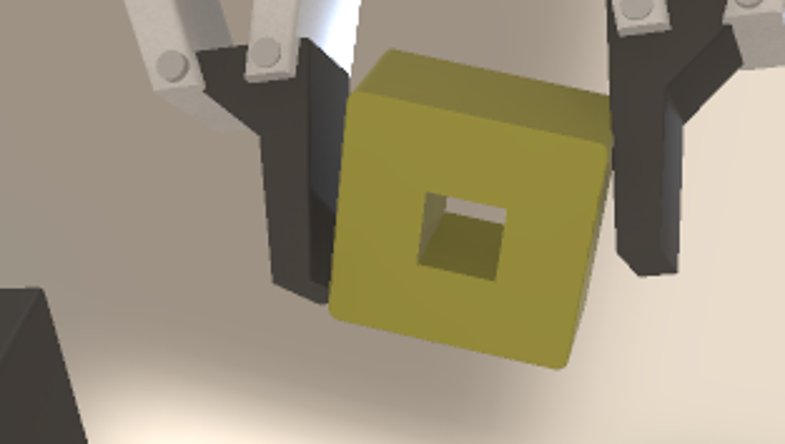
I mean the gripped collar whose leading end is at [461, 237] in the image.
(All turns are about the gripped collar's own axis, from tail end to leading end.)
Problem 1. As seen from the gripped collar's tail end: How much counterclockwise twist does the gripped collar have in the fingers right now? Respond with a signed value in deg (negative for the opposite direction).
20
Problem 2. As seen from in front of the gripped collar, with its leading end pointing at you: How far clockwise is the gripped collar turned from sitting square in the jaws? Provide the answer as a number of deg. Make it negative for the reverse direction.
20
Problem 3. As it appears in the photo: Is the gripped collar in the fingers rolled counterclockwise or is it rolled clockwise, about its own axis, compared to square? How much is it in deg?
Clockwise, 20°
